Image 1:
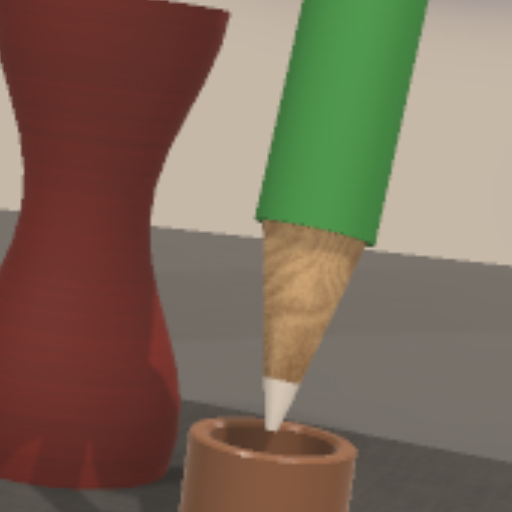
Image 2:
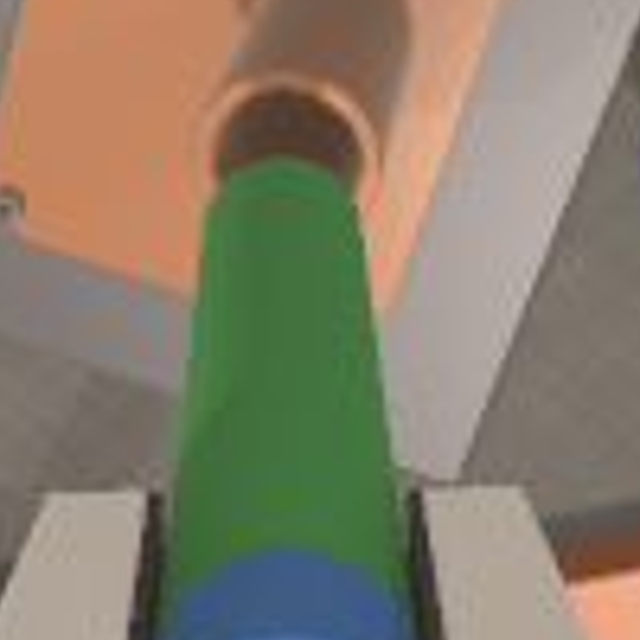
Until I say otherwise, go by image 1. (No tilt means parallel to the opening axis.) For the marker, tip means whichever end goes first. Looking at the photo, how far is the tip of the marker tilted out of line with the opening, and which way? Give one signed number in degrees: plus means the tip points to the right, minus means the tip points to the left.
-5°

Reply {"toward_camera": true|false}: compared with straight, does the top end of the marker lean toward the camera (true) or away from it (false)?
{"toward_camera": false}

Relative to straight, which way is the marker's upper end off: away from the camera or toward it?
Its upper end is off away from the camera.
